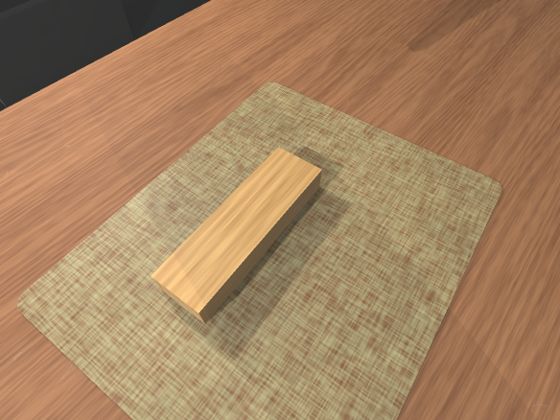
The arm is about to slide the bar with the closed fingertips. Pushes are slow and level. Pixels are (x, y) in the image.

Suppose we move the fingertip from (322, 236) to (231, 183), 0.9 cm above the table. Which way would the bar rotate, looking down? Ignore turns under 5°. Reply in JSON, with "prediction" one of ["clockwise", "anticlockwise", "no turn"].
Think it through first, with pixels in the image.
In the image, it goes mostly left.
The center of mass is at (245, 225).
The push's line passes above the center of mass.
Pushing left, above the center of mass, turns it counterclockwise.
Answer: {"prediction": "anticlockwise"}
